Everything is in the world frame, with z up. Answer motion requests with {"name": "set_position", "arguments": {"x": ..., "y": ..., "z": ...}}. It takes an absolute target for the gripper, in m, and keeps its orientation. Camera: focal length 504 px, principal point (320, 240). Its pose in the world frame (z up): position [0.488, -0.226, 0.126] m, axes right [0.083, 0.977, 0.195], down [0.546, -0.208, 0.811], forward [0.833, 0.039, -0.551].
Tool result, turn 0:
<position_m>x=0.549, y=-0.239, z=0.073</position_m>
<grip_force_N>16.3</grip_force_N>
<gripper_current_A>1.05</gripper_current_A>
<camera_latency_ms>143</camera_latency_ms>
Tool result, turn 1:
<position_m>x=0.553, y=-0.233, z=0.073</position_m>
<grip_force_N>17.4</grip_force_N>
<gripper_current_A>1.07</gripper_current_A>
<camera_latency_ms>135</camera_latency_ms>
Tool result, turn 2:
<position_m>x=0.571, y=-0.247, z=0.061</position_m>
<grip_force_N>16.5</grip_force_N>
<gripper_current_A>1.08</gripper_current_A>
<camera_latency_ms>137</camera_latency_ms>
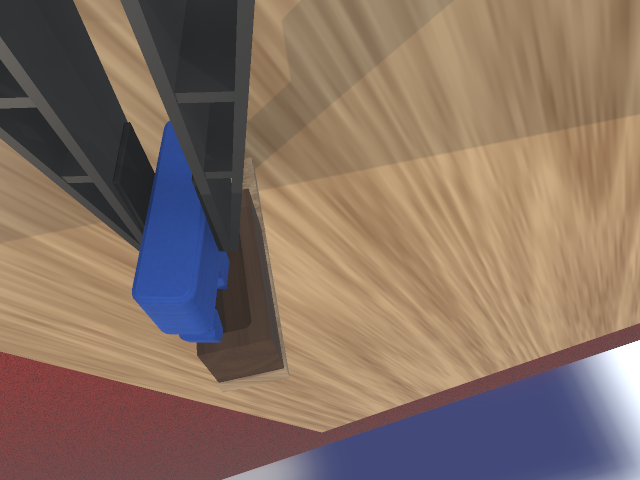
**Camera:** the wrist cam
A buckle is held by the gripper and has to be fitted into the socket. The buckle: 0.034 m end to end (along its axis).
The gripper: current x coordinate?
0.571 m
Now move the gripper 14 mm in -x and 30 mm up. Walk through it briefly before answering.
Now at x=0.571, y=-0.247, z=0.061
Move by x=-0.014, y=0.000, z=0.030
x: 0.571 - 0.014 = 0.557
y: -0.247 + 0.000 = -0.247
z: 0.061 + 0.030 = 0.091
Final answer: {"name": "set_position", "arguments": {"x": 0.557, "y": -0.247, "z": 0.091}}
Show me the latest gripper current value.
1.08 A
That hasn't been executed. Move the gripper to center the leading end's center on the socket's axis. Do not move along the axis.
{"name": "set_position", "arguments": {"x": 0.571, "y": -0.244, "z": 0.055}}
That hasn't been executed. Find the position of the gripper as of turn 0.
x=0.549, y=-0.239, z=0.073
